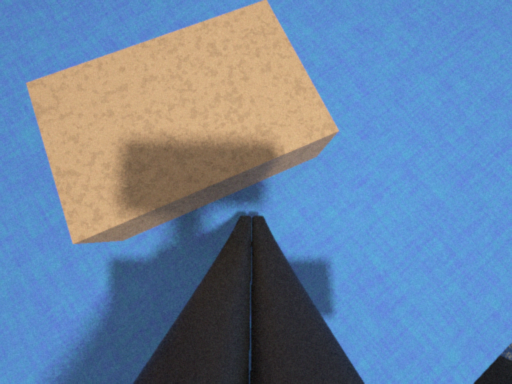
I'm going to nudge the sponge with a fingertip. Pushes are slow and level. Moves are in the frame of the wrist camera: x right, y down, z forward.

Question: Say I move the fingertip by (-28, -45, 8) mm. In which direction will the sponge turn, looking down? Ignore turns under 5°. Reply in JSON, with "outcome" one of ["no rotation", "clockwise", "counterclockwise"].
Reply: {"outcome": "no rotation"}

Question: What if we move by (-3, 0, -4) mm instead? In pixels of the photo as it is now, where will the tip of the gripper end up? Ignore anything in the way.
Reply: (244, 229)

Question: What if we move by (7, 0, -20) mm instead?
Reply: (269, 237)

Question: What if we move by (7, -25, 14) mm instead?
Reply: (264, 176)
